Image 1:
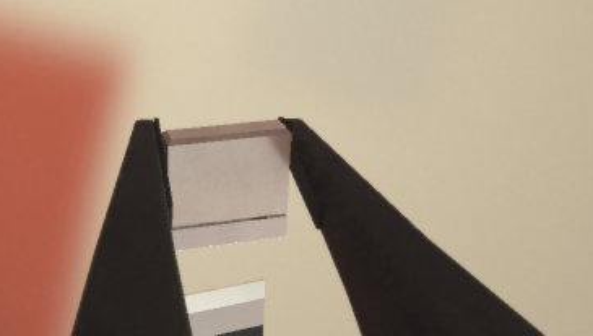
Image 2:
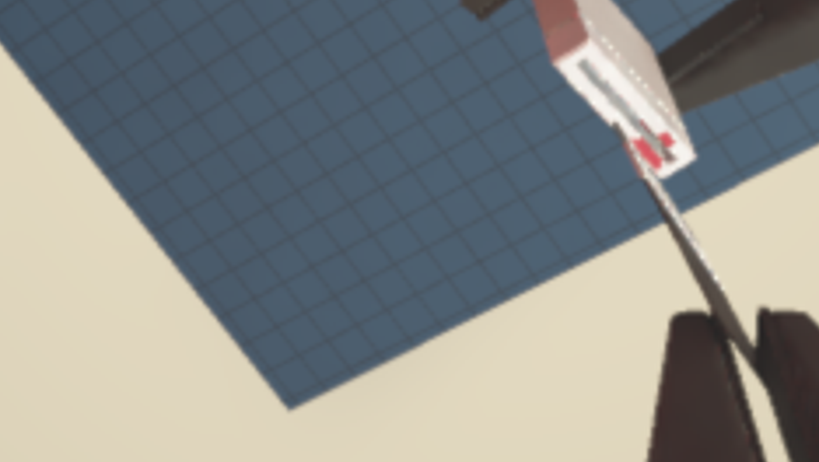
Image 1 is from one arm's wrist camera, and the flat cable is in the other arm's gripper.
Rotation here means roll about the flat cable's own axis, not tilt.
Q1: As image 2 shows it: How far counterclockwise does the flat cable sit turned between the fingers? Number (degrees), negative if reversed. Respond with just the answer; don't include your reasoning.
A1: 30
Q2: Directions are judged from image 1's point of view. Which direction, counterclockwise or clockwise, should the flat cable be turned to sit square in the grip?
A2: counterclockwise
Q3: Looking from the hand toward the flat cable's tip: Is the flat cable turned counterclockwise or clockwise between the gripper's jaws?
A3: counterclockwise
